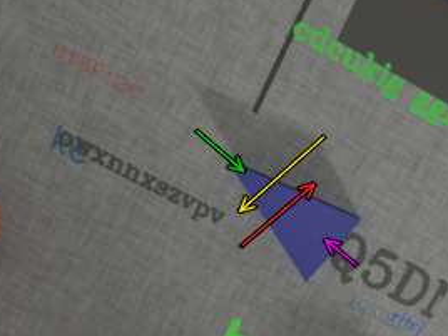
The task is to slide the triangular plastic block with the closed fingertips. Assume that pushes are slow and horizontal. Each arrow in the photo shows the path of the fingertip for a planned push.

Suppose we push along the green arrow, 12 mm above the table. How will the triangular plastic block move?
It slides along with almost no turn.
